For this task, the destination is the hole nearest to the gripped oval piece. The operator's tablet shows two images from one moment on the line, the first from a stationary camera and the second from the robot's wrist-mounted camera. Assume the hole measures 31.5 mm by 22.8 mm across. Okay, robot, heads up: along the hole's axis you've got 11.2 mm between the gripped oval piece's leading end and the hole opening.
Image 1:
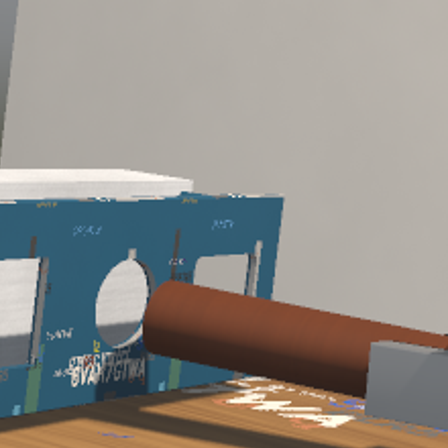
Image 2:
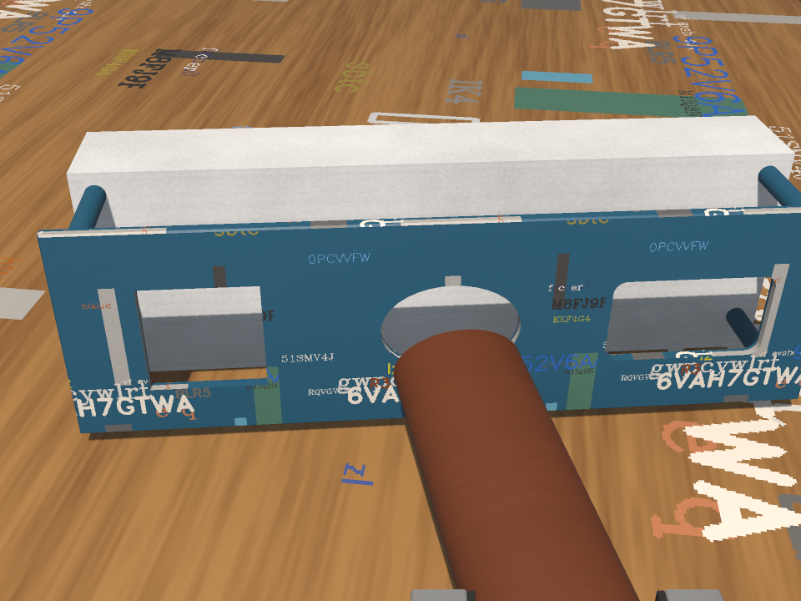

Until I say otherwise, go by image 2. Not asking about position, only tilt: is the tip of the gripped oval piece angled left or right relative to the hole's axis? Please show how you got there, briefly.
Tip at (456, 365)
50 mm back along its center line: (526, 544)
If it were straight, that would be at (496, 540)
The difference has a component of 28.6 px right
At about 5.87 px/mm, that's 28.6 / 5.87 = 4.9 mm
Its tail end leans asin(4.9 / 50) = 6° that way, so its tip points left
So: left

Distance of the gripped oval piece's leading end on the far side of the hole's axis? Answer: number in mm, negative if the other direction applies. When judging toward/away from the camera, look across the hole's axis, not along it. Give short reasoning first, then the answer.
Image 2: tip at (456, 365), hole at (451, 329)
Image 1: tip at (163, 317), hole at (126, 303)
Let g be the gap along the axis, d the offset away from image 2's camera, and s the offset to the right in image 2
s ≈ -0.5 mm
In image 2 it looks 7.8 mm out along the axis: 0.57 g + 0.82 d = 7.8
In image 1 it looks 9.9 mm out along the axis: 0.88 g + 0.16 d + 0.44 s = 9.9
Solving: g = 11.2 mm, d = 1.7 mm
So: 1.7

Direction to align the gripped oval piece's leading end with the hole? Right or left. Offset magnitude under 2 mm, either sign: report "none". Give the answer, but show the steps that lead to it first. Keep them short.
Tip at (456, 365), hole at (451, 329)
Gap along the axis ≈ 11.2 mm
Pushed straight in, it lands at (450, 336)
Its miss has a component of 2.4 px left
Scale that way ≈ 4.49 px/mm
Offset = 2.4 / 4.49 = 0.5 mm
So: none

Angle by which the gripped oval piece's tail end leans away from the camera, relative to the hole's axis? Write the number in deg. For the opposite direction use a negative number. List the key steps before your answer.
If it were straight, the gripped oval piece would be seen about 37° from end-on
It's seen about 41° from end-on
Its tail end leans 41 - 37 = 4° away from the camera, so its tip points toward the camera
So: 4
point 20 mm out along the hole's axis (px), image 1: (195, 315)
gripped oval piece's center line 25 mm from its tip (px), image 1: (255, 336)
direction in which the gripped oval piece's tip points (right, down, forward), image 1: [-0.93, -0.17, 0.32]
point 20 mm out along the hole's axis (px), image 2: (463, 384)
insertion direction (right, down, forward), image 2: [-0.09, -0.53, 0.84]
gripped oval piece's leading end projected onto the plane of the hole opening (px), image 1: (125, 310)
